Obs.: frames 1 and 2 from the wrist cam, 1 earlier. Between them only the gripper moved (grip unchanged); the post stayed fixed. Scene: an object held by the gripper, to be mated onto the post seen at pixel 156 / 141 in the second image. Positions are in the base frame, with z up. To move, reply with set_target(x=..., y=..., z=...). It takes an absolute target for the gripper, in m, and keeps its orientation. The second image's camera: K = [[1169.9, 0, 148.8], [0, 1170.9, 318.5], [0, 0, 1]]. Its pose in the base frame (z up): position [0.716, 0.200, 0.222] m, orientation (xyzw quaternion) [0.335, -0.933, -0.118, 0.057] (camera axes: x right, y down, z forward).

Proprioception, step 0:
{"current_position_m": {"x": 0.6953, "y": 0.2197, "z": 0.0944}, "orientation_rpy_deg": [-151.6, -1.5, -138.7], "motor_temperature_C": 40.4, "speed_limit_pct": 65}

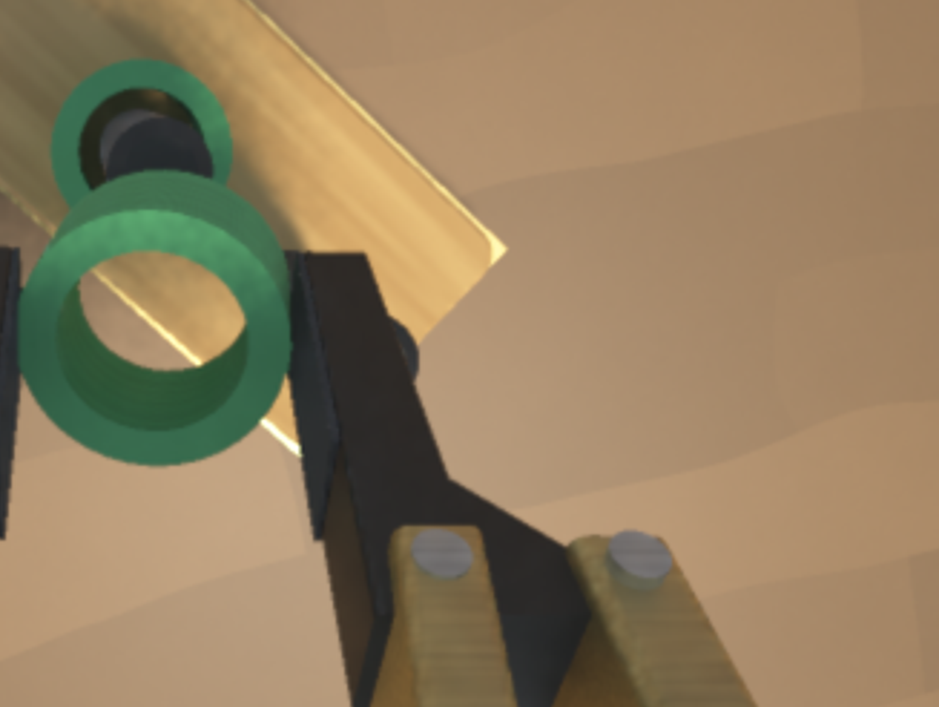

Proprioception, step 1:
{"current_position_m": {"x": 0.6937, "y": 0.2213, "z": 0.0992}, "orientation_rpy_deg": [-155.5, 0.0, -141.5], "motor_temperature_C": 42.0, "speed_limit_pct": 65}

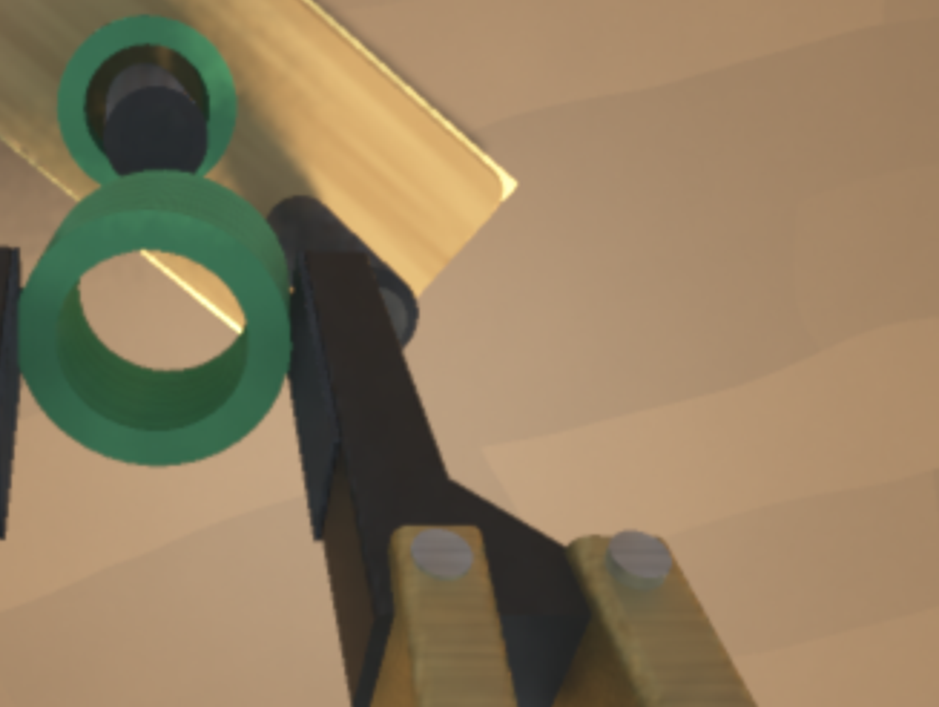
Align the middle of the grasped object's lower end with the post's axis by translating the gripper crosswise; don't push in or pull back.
set_target(x=0.7044, y=0.2095, z=0.0992)
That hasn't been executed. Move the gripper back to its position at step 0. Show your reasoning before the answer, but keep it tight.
Now at {"x": 0.6937, "y": 0.2213, "z": 0.0992}
Move by {"x": 0.0016, "y": -0.0016, "z": -0.0048}
x: 0.6937 + 0.0016 = 0.6953
y: 0.2213 - 0.0016 = 0.2197
z: 0.0992 - 0.0048 = 0.0944
Answer: set_target(x=0.6953, y=0.2197, z=0.0944)
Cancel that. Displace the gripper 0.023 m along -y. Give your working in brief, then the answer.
Now at {"x": 0.6937, "y": 0.2213, "z": 0.0992}
Move by {"x": 0.0000, "y": -0.0230, "z": 0.0000}
x: 0.6937 + 0.0000 = 0.6937
y: 0.2213 - 0.0230 = 0.1983
z: 0.0992 + 0.0000 = 0.0992
Answer: set_target(x=0.6937, y=0.1983, z=0.0992)
